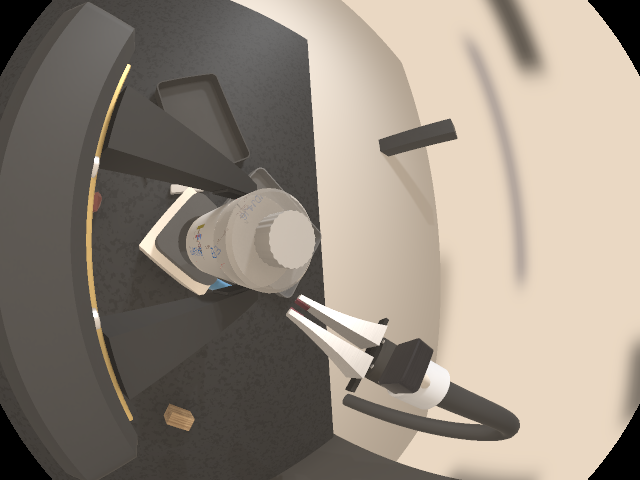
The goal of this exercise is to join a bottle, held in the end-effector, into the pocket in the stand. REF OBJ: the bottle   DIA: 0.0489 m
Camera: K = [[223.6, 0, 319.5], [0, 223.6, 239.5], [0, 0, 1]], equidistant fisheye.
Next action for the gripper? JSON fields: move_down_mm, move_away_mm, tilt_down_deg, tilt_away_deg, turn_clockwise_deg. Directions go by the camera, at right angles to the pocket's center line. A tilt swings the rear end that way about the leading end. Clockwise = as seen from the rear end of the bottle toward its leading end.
{"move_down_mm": -3.0, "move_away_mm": 1.0, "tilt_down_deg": -2, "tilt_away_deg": 1, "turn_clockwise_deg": 0}
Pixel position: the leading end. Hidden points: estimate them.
x=214, y=243
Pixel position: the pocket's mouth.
x=203, y=242
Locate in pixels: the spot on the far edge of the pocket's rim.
x=226, y=237
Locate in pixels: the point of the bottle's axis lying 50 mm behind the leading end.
x=238, y=242
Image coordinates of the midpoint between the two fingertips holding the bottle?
x=249, y=241
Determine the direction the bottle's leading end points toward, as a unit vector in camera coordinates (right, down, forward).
[-0.71, 0.03, 0.71]
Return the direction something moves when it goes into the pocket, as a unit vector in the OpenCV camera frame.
[-0.72, 0.07, 0.69]
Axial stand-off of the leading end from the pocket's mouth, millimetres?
Hard to tell at this size: about 19 to 42 mm. A closer look would help.
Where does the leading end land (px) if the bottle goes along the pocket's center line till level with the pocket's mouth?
x=203, y=245
